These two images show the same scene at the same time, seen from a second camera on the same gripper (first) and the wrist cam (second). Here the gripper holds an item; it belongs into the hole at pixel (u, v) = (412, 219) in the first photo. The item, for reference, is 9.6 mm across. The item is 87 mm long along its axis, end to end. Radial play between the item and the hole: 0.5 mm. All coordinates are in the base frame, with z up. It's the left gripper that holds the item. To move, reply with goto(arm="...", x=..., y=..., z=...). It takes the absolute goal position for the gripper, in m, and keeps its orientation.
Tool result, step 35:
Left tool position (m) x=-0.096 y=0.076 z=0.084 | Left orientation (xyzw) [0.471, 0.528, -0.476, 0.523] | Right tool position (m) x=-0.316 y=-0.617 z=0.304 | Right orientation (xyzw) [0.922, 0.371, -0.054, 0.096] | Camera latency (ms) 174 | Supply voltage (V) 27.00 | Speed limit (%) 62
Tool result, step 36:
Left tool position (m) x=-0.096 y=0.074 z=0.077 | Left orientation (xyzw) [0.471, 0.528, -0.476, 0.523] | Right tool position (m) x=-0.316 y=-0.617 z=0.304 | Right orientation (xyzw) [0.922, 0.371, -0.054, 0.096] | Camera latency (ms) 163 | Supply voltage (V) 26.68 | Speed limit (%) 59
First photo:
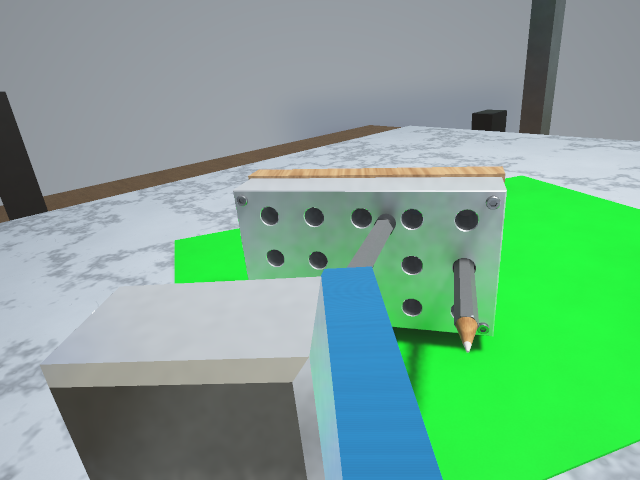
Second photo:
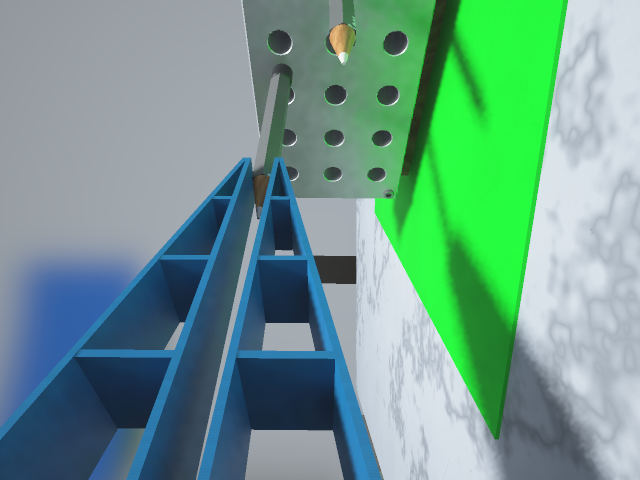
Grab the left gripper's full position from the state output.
x=-0.096 y=0.074 z=0.077
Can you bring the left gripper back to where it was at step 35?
goto(arm="left", x=-0.096, y=0.076, z=0.084)
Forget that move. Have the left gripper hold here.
goto(arm="left", x=-0.096, y=0.074, z=0.077)
